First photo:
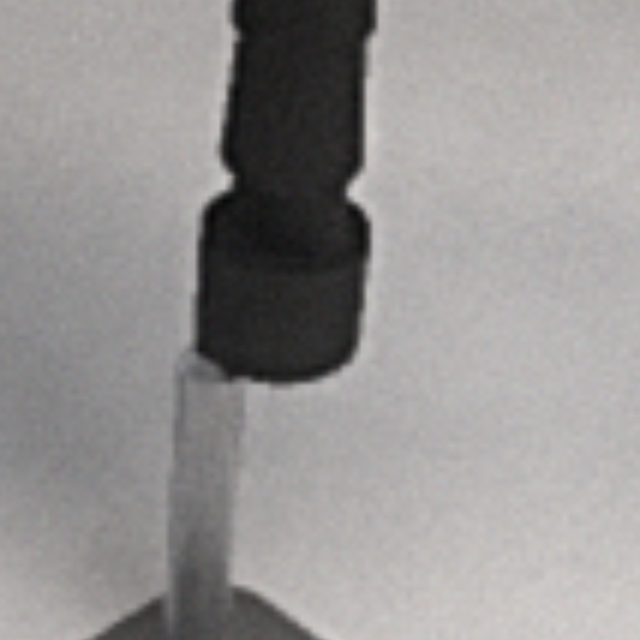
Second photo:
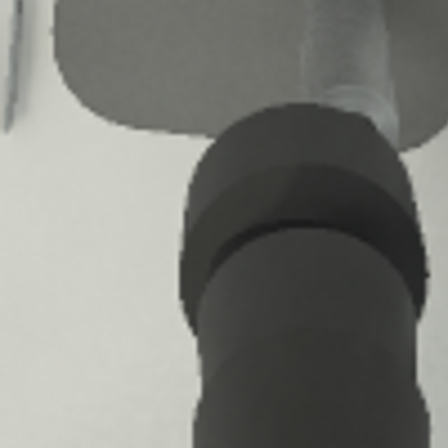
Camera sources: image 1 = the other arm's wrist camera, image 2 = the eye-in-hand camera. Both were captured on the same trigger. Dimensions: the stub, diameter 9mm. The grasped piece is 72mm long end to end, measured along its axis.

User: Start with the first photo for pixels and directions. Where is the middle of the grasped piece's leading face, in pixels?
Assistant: (276, 336)

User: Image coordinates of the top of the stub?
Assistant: (214, 349)

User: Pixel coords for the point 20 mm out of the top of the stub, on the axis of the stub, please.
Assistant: (223, 216)

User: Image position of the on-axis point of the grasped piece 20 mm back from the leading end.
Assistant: (287, 200)

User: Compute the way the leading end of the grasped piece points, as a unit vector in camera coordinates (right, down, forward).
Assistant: [-0.03, 0.73, 0.69]

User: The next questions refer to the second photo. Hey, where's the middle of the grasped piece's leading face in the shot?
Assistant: (300, 210)

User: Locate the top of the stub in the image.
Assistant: (350, 137)

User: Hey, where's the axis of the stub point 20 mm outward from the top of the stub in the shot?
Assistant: (353, 211)

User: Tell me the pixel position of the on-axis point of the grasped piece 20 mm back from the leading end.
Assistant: (304, 298)

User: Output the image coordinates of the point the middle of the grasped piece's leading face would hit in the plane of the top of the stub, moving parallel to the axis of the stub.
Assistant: (300, 209)

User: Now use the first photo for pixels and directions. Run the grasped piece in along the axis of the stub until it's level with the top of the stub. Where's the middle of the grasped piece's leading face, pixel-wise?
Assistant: (276, 339)

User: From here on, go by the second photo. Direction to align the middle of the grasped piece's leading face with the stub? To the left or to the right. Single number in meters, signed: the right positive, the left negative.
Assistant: 0.005

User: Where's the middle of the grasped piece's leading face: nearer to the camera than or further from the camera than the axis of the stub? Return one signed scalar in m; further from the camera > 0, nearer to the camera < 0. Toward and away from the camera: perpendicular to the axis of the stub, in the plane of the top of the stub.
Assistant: 0.007

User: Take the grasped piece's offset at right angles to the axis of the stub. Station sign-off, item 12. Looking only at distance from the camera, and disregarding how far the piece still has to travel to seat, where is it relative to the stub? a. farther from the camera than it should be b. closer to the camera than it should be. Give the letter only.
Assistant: a

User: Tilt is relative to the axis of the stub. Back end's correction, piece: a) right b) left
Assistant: b

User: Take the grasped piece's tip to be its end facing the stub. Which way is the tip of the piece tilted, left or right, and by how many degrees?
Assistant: Left, 2 degrees

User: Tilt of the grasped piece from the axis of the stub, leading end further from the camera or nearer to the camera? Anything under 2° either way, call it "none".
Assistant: none
